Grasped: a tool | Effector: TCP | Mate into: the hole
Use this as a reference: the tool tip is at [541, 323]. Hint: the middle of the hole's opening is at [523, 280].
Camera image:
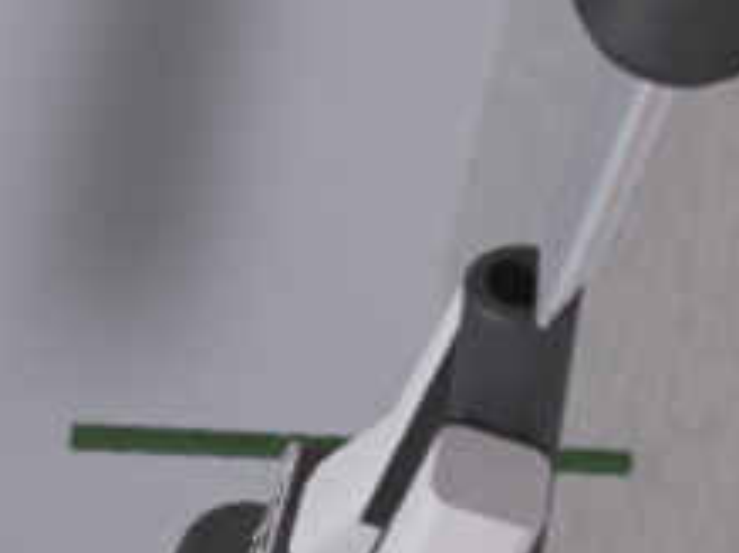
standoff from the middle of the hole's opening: 4 mm
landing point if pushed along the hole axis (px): [535, 369]
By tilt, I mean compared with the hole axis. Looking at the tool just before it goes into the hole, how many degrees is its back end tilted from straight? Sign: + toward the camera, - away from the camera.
-6.3°
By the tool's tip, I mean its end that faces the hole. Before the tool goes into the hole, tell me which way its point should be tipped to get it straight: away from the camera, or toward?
Away
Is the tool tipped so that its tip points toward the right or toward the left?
Its tip points toward the left.
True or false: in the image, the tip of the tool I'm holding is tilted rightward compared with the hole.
False
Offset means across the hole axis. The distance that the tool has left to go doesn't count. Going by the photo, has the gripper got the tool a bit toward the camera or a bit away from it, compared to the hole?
A bit toward the camera, 9 mm.
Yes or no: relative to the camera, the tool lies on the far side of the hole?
No
